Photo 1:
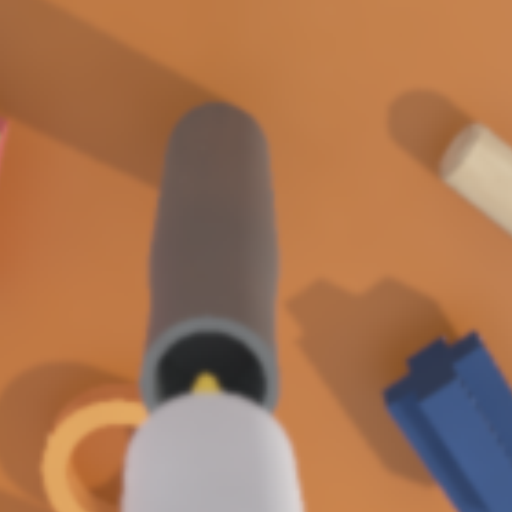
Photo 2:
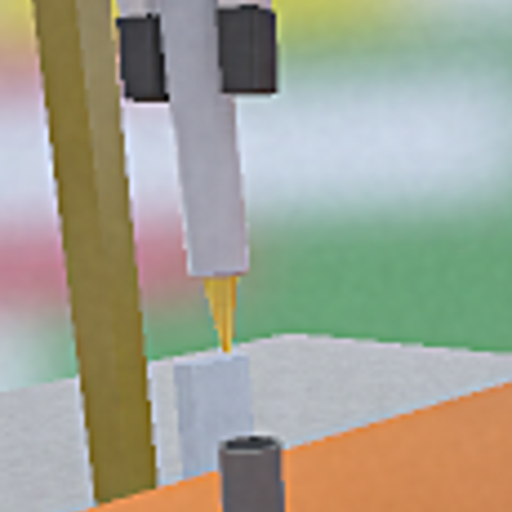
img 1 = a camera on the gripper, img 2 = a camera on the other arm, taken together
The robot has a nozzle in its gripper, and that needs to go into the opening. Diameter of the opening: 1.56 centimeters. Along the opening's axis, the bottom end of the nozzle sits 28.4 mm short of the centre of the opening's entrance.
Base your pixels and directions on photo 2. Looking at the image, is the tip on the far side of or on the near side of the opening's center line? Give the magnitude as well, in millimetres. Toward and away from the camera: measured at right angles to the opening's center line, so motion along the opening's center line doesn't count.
12 mm to the near side

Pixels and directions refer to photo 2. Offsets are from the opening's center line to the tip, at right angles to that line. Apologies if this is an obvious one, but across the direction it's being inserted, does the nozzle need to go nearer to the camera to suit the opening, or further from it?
further

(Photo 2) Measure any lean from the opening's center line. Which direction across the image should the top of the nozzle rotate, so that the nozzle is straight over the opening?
Right

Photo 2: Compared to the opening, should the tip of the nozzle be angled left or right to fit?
Left.

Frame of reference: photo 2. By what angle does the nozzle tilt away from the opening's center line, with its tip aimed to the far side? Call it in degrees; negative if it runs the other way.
-1
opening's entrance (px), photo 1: (209, 386)
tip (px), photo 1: (205, 383)
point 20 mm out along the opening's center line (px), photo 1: (207, 452)
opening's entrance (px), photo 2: (249, 443)
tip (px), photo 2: (227, 353)
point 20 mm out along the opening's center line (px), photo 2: (245, 375)
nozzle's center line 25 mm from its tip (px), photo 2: (218, 258)
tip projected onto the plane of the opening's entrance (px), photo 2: (234, 454)
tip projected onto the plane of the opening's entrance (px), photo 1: (209, 295)

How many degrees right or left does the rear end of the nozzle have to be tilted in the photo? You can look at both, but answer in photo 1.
2° left.
